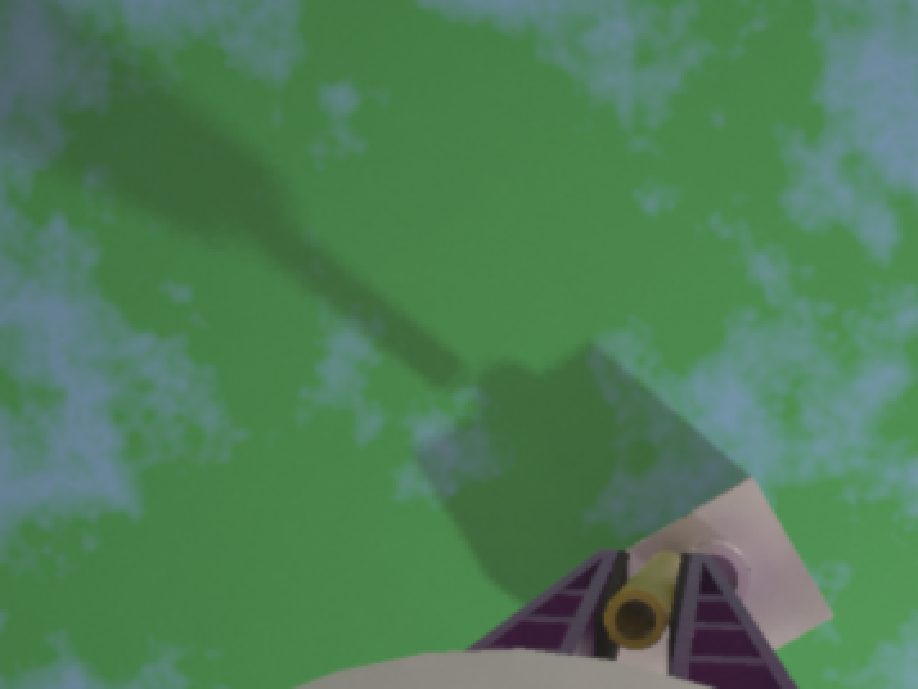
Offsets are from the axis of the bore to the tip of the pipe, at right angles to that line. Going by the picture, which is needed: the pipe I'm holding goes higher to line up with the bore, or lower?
lower

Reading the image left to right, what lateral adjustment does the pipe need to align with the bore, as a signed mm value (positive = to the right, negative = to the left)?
+8.5 mm

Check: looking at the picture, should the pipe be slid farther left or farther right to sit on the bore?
Farther right

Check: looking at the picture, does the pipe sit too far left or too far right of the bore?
Too far left
